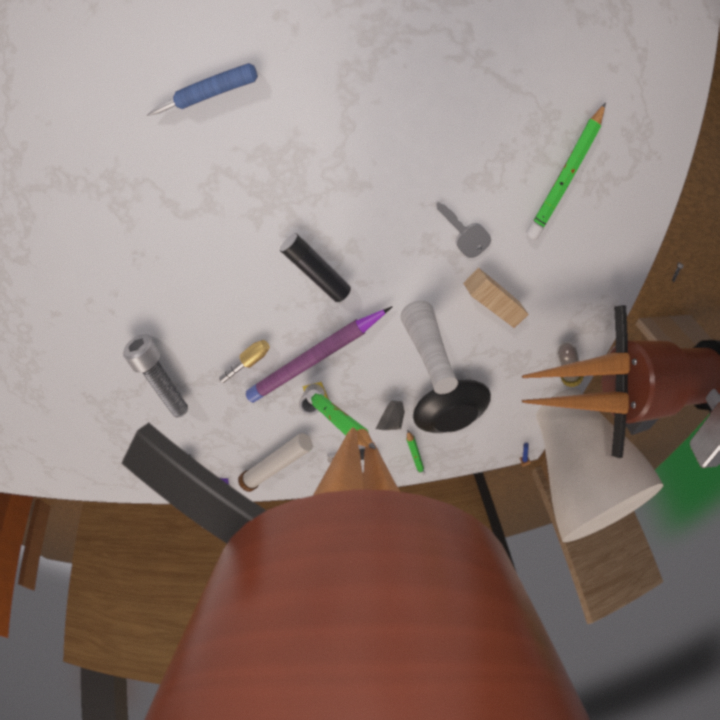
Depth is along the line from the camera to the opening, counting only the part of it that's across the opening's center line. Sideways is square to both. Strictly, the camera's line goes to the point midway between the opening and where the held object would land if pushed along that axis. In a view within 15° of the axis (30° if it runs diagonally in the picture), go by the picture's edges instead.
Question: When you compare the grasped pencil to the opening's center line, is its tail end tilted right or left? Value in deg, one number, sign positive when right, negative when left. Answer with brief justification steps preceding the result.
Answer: Leading end at (312, 396)
50 mm back along its center line: (334, 414)
If it were straight, that would be at (302, 420)
The difference has a component of 27.1 px right
At about 1.75 px/mm, that's 27.1 / 1.75 = 15.5 mm
Its tail end leans asin(15.5 / 50) = 18° that way, so its leading end points left
Answer: +18

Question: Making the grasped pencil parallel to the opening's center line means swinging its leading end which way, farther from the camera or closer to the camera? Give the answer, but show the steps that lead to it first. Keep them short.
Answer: Leading end at (312, 396)
50 mm back along its center line: (334, 414)
If it were straight, that would be at (302, 420)
The difference has a component of 15.8 px closer to the camera
At about 1.63 px/mm, that's 15.8 / 1.63 = 9.7 mm
Its tail end leans asin(9.7 / 50) = 11° that way, so its leading end points farther from the camera
Answer: closer

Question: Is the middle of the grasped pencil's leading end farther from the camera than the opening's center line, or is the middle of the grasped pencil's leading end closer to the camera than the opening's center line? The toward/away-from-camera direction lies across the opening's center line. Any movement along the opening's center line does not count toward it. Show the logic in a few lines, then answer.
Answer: Leading end at (312, 396), opening at (309, 405)
Gap along the axis ≈ 10.4 mm
Pushed straight in, it lands at (314, 391)
Its miss has a component of 14.3 px closer to the camera
Scale that way ≈ 1.3 px/mm
Offset = 14.3 / 1.3 = 11.0 mm
Answer: closer
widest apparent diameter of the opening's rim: 16 px
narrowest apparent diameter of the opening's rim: 15 px
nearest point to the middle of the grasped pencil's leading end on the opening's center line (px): (307, 409)
